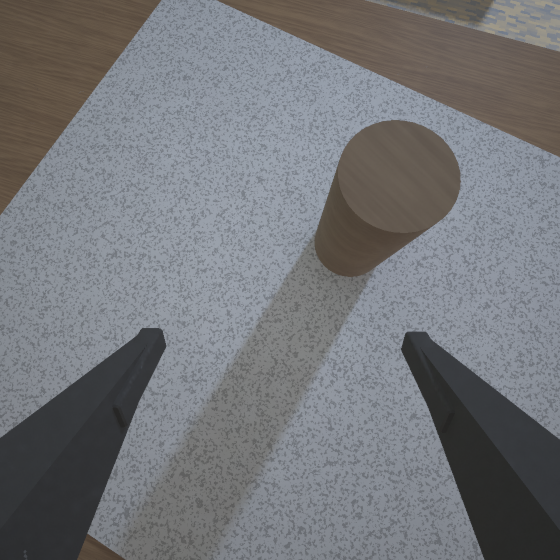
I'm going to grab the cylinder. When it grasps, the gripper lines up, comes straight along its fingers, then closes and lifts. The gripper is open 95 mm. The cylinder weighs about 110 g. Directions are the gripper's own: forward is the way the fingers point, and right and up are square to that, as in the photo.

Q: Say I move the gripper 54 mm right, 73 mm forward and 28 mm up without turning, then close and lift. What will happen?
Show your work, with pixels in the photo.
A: Open fingertips: (296, 213) and (466, 215)
Their height above the table: 47 mm
Way in: clear.
The fingers overlap it by 46 mm from their tips.
Width at the pads: 49 mm
Once gripped, the pads press on it head-on.
Weight: about 110 g
Center of mass: (367, 218)
The pads can hold that.
Answer: It's held firmly, and lifts cleanly.

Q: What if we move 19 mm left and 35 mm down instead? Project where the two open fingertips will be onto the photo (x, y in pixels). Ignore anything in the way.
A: (138, 395) and (345, 399)

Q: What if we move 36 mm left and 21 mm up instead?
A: (57, 292) and (315, 295)

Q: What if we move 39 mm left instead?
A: (68, 336) and (304, 339)

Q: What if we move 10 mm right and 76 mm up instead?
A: (149, 123) and (498, 125)

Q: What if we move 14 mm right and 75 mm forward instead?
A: (230, 257) and (385, 258)

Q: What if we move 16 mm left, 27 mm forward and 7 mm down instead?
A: (154, 312) and (348, 314)

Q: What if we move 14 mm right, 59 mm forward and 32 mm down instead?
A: (229, 313) and (382, 315)

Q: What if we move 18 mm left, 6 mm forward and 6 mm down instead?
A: (131, 338) and (352, 341)
